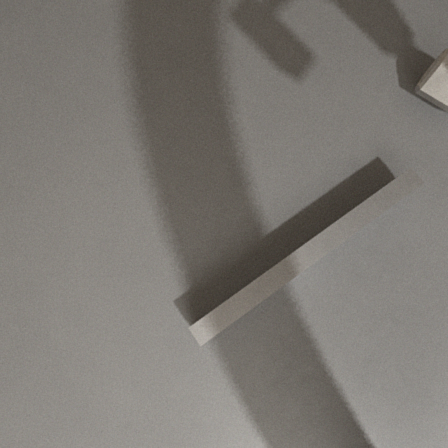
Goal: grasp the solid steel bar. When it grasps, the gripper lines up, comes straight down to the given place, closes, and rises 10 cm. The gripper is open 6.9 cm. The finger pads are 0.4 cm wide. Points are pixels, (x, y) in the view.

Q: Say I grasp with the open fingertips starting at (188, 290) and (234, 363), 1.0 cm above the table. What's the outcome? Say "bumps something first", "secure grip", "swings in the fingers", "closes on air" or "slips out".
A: swings in the fingers
